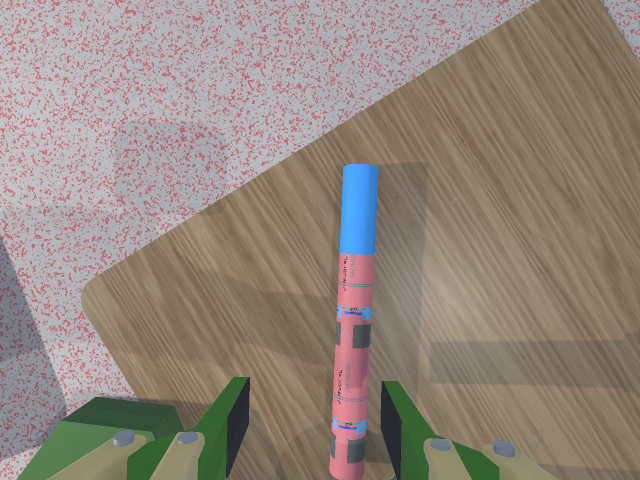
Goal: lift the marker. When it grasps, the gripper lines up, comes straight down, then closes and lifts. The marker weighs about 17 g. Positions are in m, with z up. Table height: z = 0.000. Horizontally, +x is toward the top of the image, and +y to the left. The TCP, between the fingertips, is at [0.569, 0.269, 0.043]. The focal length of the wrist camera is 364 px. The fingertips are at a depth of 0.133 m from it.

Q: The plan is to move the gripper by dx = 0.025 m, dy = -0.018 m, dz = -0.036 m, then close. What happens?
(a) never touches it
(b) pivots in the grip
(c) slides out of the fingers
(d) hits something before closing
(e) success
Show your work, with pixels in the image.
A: Open fingertips: [304, 312] and [407, 314]
Their height above the table: 0.007 m
Way in: clear.
The fingers overlap it by 0.009 m from their tips.
Width at the pads: 0.015 m
Once gripped, the pads press on it head-on.
Weight: about 17 g
Center of mass: [353, 317], 0.002 m horizontally from the middle of where it's gripped
The pads can hold that.
Answer: e

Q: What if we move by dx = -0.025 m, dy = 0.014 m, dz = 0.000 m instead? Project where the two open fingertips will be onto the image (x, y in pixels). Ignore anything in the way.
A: [209, 470] and [341, 473]

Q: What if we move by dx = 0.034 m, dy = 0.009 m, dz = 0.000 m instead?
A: [224, 307] and [355, 311]
